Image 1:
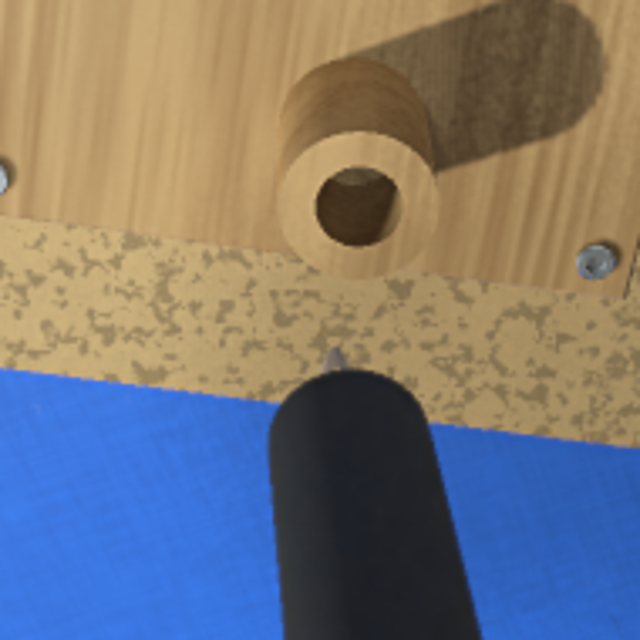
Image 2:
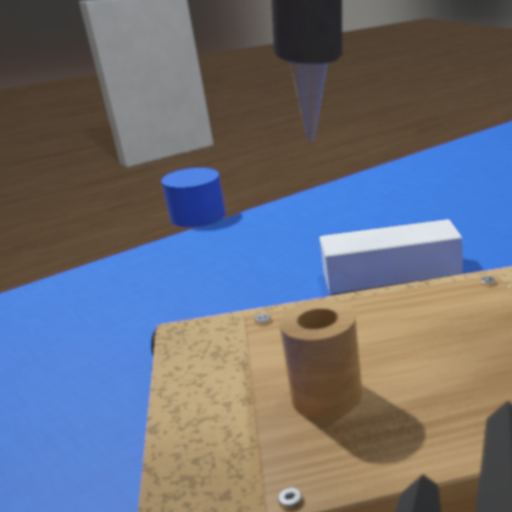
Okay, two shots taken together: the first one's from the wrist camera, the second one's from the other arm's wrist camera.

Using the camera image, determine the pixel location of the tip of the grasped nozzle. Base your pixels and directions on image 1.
[334, 354]

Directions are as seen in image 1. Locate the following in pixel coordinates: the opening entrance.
[359, 207]

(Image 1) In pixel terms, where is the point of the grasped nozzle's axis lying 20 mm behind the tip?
[350, 450]

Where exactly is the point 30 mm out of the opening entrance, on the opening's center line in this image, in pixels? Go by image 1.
[368, 331]

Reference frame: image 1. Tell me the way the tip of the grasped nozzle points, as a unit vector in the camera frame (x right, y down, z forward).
[-0.10, -0.41, 0.90]

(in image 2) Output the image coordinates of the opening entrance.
[317, 318]

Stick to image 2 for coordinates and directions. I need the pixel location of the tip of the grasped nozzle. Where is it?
[310, 139]

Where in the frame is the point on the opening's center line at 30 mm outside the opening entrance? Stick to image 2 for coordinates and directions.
[303, 203]

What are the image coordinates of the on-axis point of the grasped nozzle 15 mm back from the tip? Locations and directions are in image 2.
[308, 70]

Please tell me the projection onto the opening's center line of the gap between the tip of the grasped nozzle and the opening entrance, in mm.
42.8

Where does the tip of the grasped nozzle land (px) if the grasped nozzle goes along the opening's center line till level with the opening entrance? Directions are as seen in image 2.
[329, 307]

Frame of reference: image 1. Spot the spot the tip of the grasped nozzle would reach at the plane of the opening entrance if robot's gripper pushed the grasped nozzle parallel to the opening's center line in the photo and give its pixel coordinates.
[326, 172]

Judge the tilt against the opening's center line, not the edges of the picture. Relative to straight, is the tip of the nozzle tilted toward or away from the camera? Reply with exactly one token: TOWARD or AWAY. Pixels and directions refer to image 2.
AWAY

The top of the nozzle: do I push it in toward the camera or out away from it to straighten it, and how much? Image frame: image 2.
Out away from the camera, 2 degrees

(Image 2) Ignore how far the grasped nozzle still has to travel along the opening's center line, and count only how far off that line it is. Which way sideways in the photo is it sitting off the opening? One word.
right

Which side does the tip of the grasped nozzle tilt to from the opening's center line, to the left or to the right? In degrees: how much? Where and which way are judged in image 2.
5° left

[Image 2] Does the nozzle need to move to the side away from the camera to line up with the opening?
No

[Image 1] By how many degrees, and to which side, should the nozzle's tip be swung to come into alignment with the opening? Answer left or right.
3 degrees, right
